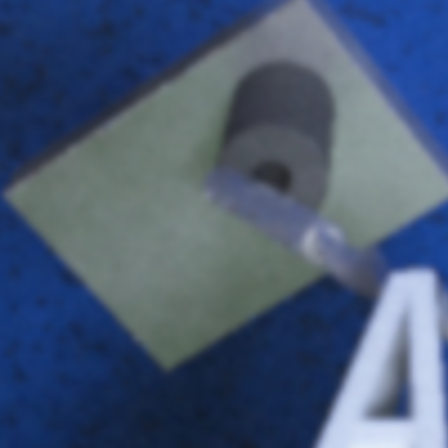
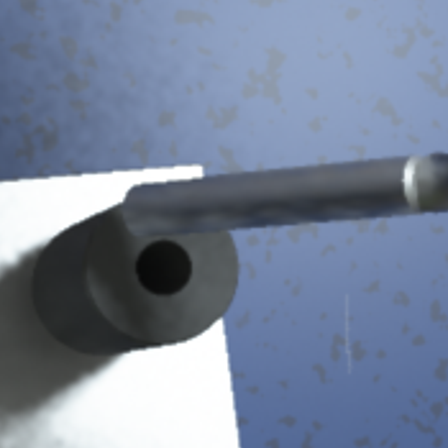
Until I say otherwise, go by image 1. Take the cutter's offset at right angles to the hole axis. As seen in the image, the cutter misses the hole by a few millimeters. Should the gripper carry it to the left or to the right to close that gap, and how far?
To the right, 7 mm
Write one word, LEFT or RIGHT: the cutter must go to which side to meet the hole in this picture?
RIGHT
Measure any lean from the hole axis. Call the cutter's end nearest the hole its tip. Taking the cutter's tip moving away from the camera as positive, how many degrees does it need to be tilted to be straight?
-21.1°
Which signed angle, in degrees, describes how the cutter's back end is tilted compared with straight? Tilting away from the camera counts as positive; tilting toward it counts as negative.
-21.1°
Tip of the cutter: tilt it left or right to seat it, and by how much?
Right by 25.1°
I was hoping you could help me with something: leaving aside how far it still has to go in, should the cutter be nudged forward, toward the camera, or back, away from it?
back
